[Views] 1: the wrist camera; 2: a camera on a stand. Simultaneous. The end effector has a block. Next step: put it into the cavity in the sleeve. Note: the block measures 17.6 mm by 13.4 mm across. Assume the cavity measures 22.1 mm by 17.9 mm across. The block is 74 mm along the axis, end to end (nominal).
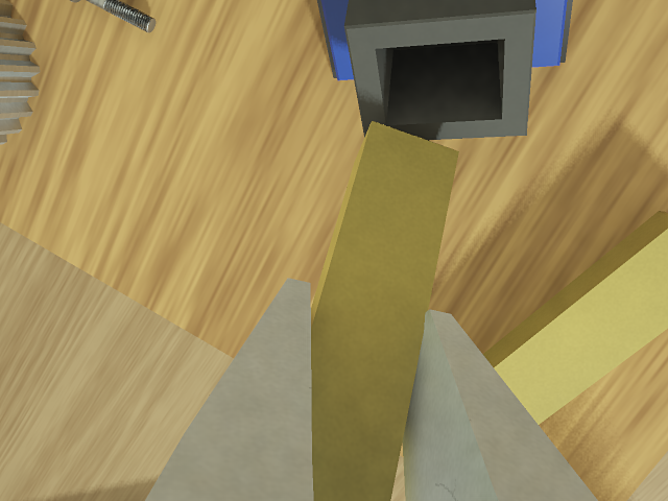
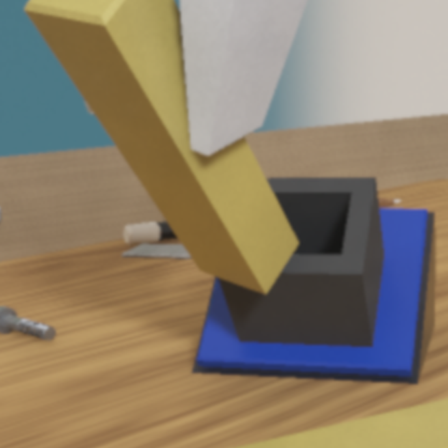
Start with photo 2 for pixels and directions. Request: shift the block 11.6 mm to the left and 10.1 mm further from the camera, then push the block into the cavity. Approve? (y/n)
No. That move goes the wrong way. Swing the block's tail end 9.6° to the right, pivoting on its tip. Roll it 23.7° anticlockwise, as seen from its tail end. Shift the block 11.6 mm to the right and 10.1 mm further from the camera. Then push it straight in.

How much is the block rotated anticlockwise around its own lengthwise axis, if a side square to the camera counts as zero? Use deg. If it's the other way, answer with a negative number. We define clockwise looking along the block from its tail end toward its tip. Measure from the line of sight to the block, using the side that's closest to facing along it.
32.9
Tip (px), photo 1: (405, 153)
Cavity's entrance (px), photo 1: (441, 85)
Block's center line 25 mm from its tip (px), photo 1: (379, 259)
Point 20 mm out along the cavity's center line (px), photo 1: (439, 163)
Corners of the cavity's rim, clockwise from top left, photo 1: (375, 48), (504, 38), (502, 119), (386, 125)
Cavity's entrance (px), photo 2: (296, 222)
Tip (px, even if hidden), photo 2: (250, 259)
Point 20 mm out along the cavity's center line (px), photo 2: (282, 156)
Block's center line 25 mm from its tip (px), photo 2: (206, 185)
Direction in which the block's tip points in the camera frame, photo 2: [0.34, 0.49, 0.80]
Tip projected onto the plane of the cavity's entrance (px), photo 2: (253, 269)
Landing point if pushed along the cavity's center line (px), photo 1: (406, 141)
